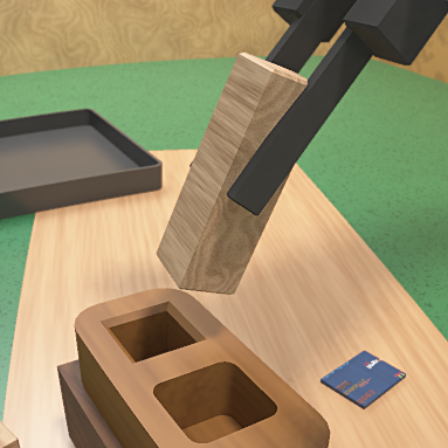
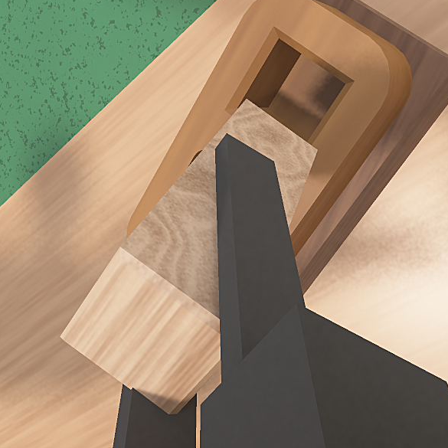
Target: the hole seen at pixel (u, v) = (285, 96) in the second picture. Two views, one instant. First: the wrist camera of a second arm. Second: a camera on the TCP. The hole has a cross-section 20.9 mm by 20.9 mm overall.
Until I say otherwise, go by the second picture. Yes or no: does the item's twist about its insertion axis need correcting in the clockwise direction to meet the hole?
No
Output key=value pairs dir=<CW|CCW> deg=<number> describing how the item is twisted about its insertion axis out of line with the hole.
dir=CW deg=5
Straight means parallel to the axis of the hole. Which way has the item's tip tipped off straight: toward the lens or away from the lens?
Away from the lens, by 12°.
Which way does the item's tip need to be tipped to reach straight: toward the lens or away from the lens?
Toward the lens, by 12°.
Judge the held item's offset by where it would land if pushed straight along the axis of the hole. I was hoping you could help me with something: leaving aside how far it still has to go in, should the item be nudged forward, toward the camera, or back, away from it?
back
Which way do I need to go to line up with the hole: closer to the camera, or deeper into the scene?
Deeper into the scene.
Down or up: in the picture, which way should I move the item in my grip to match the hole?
up
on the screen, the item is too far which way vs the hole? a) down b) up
a
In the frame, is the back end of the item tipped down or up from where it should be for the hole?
down
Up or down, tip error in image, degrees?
Up 17°
